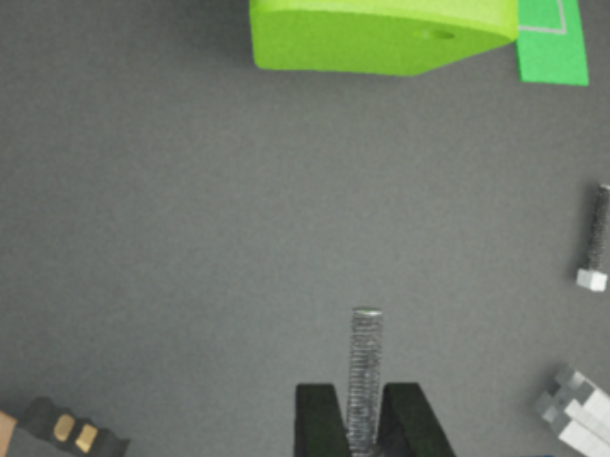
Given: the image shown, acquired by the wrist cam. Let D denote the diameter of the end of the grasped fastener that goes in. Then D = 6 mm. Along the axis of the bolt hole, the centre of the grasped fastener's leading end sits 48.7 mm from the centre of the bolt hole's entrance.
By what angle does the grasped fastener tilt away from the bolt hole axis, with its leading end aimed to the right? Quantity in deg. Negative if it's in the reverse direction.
-2
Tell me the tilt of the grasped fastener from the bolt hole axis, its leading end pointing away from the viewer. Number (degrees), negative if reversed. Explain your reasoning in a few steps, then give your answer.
If it were straight, the grasped fastener would be seen about 109° from end-on
It's seen about 99° from end-on
Its back end leans 109 - 99 = 10° toward the viewer, so its leading end points away from the viewer
So: 10
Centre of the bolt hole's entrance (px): [433, 34]
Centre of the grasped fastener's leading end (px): [367, 309]
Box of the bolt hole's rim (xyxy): [412, 29, 455, 39]
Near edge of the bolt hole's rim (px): [435, 30]
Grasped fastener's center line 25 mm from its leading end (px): [359, 438]
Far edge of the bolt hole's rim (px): [432, 38]
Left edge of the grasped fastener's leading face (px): [351, 308]
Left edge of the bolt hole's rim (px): [412, 33]
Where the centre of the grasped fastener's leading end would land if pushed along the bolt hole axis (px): [376, 29]
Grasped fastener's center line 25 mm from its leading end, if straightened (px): [356, 426]
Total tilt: 11 deg
